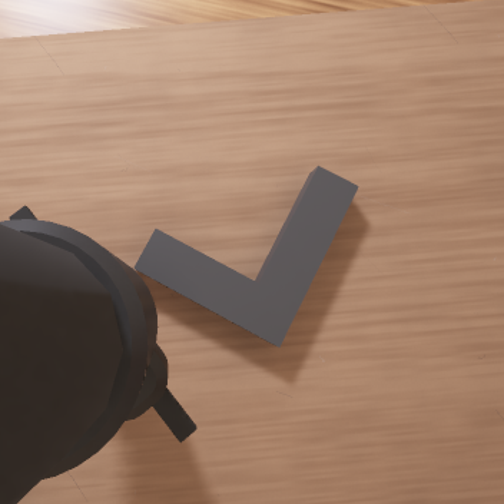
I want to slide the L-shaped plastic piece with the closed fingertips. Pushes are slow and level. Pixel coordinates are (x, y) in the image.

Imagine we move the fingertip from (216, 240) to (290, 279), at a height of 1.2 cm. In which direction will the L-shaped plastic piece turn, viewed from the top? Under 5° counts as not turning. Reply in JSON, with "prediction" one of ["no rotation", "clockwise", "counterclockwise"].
{"prediction": "no rotation"}
